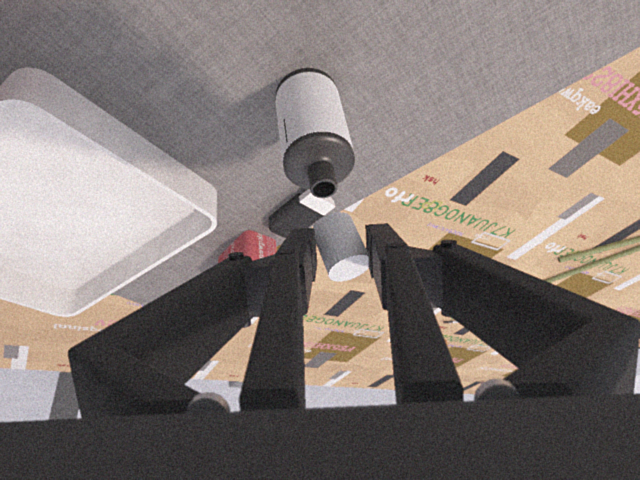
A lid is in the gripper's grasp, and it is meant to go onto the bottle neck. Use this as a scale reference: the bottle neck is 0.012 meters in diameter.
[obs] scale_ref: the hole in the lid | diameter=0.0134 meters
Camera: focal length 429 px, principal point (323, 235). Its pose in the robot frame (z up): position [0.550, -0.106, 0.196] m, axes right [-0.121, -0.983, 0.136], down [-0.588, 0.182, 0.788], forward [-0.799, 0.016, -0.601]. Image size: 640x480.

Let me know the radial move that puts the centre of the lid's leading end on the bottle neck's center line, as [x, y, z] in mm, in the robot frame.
[1.2, 0.4, 0.0]

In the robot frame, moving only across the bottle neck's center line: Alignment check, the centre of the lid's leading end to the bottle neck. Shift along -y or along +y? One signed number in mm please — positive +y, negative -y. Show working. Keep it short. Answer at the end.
Move right ≈ -0.4 mm, along [0.01, -1.00, 0.00]
Move farther from the camera ≈ -1.2 mm, along [-1.00, -0.01, 0.00]
y: -0.4 × -1.0 + -1.2 × -0.01 = 0.4 mm
Final answer: 0.4

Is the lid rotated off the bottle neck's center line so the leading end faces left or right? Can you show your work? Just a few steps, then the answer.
Leading end at (331, 226)
20 mm back along its center line: (349, 266)
If it were straight, that would be at (339, 266)
The difference has a component of 9.5 px right
At about 2.62 px/mm, that's 9.5 / 2.62 = 3.6 mm
Its rear end leans asin(3.6 / 20) = 10° that way, so its leading end points left
Final answer: left

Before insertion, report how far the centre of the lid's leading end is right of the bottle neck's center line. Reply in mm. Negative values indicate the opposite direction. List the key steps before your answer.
Leading end at (331, 226), bottle neck at (324, 189)
Gap along the axis ≈ 19.8 mm
Pushed straight on, it lands at (325, 191)
Its miss has a component of 0.8 px right
Scale that way ≈ 2.3 px/mm
Offset = 0.8 / 2.3 = 0.3 mm
Final answer: 0.3

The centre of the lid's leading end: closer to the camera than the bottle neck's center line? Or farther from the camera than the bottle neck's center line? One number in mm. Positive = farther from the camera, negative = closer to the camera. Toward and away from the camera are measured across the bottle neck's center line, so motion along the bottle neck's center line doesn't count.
1.2

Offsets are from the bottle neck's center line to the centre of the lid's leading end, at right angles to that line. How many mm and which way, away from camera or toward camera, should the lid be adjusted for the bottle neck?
1.2 mm toward the camera.

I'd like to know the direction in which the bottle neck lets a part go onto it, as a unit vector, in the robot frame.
[0.00, 0.00, -1.00]

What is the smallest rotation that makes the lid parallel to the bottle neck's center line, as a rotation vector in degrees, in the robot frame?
[-10, 3, 0]
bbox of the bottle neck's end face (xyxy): [310, 179, 337, 198]
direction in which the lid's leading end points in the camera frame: [-0.32, -0.77, 0.55]
